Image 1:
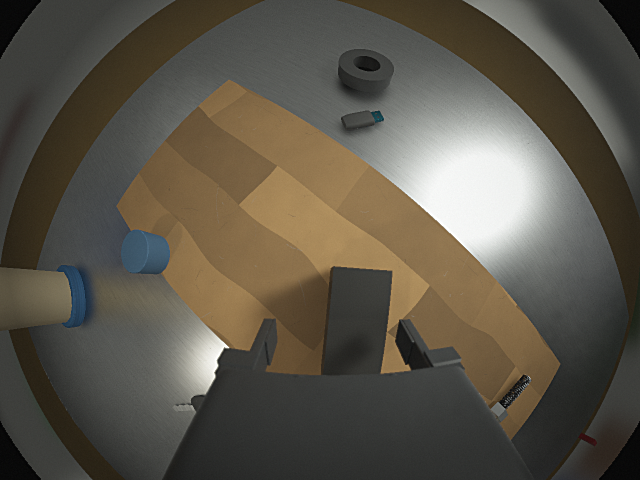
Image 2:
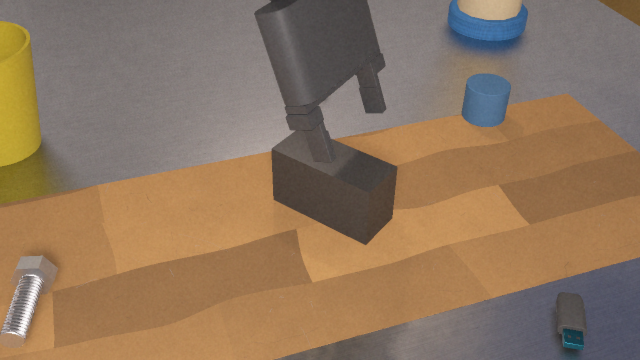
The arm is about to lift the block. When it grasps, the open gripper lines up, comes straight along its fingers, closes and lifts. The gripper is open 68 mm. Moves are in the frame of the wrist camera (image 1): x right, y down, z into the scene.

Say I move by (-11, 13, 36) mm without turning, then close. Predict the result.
A finger hits the block on the way in.

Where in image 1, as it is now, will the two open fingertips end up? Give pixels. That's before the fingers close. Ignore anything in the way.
(271, 327) and (365, 329)

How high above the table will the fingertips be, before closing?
28 mm

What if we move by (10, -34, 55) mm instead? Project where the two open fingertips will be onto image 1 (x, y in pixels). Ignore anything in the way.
(302, 261) and (388, 263)

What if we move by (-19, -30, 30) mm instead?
(256, 269) and (358, 272)

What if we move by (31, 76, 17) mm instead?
(329, 410) and (416, 403)

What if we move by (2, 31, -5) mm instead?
(282, 380) and (397, 379)

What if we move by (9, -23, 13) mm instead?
(294, 286) and (406, 287)

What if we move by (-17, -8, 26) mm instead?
(259, 302) and (361, 306)

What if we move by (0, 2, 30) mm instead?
(284, 316) and (383, 317)
